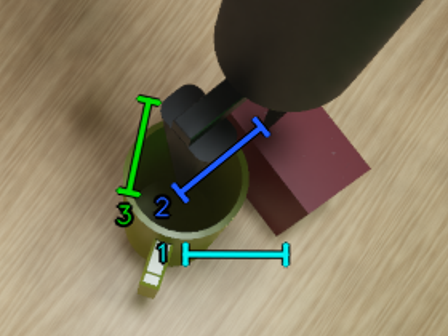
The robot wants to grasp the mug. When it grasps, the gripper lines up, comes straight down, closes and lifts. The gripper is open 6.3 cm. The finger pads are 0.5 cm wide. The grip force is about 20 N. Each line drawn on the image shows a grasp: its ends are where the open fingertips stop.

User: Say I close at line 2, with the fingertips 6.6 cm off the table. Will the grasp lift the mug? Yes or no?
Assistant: Yes
